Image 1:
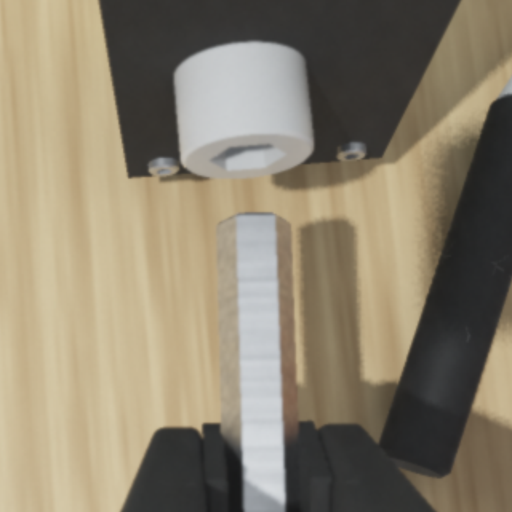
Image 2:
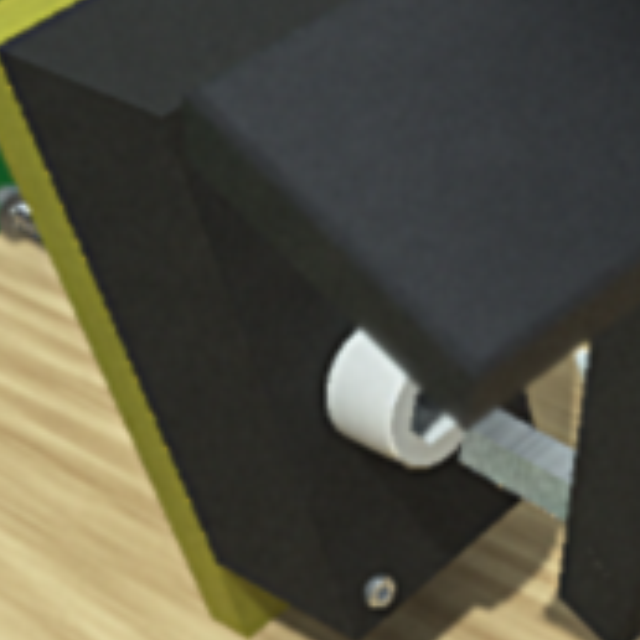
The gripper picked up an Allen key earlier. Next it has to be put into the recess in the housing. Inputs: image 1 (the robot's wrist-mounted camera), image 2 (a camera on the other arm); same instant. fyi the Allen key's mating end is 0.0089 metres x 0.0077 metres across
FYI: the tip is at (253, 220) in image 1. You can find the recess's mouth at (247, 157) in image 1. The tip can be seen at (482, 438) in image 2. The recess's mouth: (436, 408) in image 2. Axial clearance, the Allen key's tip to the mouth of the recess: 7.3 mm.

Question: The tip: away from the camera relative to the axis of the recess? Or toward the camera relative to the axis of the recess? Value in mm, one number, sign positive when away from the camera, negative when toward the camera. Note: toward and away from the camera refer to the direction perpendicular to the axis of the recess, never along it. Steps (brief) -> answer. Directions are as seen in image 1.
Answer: Image 1: tip at (253, 220), recess at (247, 157)
Image 2: tip at (482, 438), recess at (436, 408)
Let g be the gap along the axis, d the offset away from image 1's camera, and s the offset to the right in image 1
s ≈ 0.0 mm
In image 1 it looks 7.4 mm out along the axis: 0.94 g + 0.34 d = 7.4
In image 2 it looks 0.9 mm across the axis (down is positive): 0.53 d - 0.85 s = 0.9
Solving: g = 7.3 mm, d = 1.7 mm
So: +1.7
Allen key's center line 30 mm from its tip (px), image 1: (261, 474)
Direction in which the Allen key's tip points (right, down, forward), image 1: [-0.02, -0.99, 0.16]
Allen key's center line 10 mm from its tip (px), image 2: (539, 470)
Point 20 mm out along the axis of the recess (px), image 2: (557, 465)
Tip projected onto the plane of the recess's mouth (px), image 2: (439, 418)
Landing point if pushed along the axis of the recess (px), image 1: (248, 162)
